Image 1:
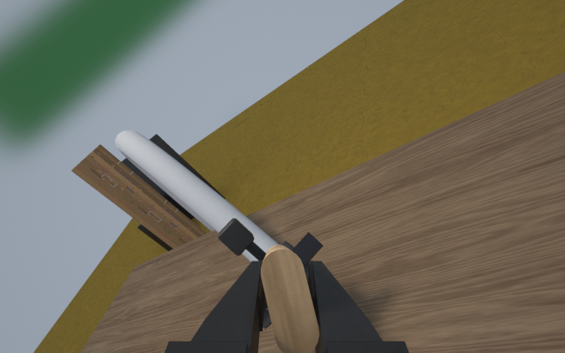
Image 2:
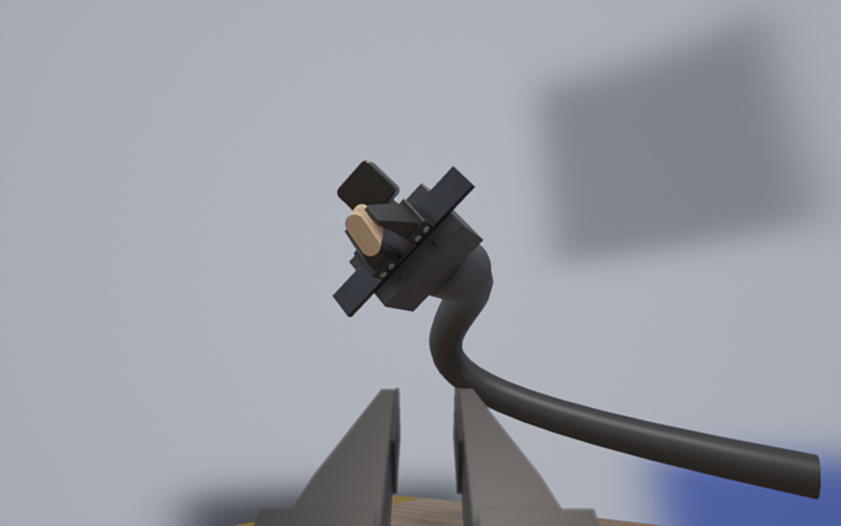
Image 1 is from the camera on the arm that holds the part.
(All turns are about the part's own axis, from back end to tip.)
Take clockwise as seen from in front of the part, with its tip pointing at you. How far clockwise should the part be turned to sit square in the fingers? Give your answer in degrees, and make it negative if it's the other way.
-14
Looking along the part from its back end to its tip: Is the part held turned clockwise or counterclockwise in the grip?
counterclockwise
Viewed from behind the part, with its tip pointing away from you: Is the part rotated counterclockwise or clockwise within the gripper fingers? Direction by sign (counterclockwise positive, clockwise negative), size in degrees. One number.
14
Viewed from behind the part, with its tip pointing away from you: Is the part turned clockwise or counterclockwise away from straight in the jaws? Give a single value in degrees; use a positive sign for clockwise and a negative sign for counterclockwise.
-14
